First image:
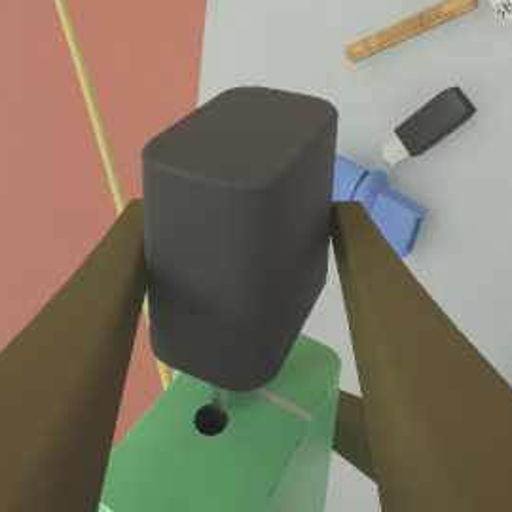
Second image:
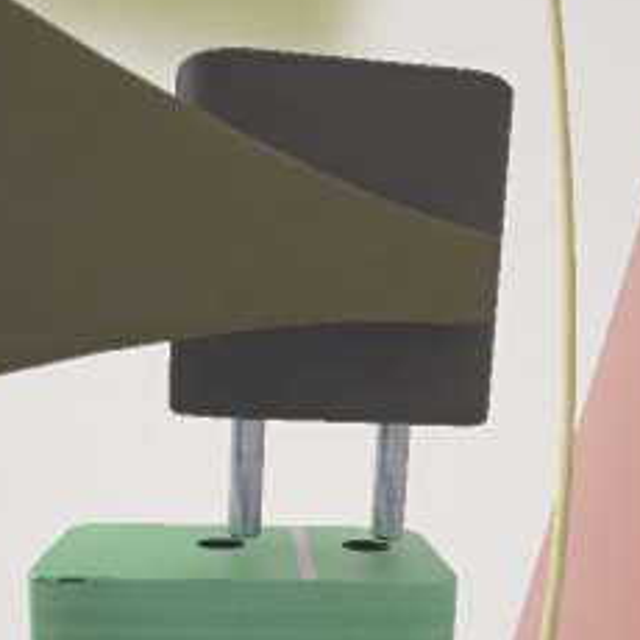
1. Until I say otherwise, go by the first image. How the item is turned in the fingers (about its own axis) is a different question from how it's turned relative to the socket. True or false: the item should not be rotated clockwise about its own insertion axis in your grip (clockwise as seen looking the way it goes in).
True
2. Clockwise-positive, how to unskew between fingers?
-26°
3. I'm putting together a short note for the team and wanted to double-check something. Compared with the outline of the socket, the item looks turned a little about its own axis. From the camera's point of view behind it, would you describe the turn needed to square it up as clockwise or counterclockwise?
Clockwise
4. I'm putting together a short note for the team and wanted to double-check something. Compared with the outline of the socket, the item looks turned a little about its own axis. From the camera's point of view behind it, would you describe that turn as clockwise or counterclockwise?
Counterclockwise
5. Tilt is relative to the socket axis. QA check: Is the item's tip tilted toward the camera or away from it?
The tip is tilted 2° toward the camera.
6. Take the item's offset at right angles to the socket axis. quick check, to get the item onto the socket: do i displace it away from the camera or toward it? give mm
toward the camera, 3 mm
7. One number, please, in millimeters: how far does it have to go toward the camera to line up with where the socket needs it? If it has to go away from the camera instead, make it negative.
+3 mm
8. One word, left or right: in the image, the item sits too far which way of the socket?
right
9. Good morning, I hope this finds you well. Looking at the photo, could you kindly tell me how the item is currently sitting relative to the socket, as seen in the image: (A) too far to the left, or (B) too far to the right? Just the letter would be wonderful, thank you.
B
